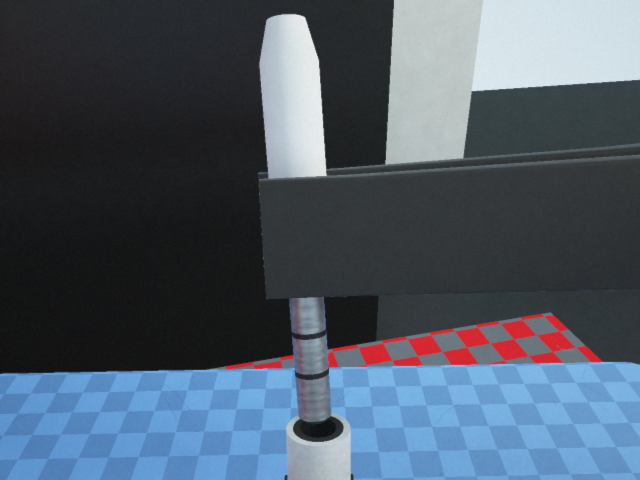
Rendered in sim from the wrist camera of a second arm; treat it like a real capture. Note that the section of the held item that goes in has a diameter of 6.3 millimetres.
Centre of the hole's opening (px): (318, 427)
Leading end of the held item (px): (315, 418)
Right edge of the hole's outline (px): (336, 427)
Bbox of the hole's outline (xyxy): [300, 418, 336, 437]
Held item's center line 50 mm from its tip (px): (295, 150)
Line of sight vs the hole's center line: 59 degrees
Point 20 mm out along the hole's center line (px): (316, 324)
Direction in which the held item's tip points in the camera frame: [0.07, 0.99, 0.13]
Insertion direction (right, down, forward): [0.01, 0.98, 0.19]
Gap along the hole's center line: 0.5 mm
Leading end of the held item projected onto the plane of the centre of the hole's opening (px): (315, 421)

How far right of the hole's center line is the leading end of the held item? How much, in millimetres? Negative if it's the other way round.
-0.5

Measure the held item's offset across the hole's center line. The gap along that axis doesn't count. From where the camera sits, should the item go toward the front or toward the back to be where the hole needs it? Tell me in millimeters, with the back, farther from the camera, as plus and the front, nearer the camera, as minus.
-2.3 mm

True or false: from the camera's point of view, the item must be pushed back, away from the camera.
False

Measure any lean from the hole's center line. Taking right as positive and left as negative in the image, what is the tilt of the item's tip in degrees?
3°

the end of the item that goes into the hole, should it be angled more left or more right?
left

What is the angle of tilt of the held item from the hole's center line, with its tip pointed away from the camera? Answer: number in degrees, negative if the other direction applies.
-3

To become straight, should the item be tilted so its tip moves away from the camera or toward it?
It should be tilted so its tip moves away from the camera.
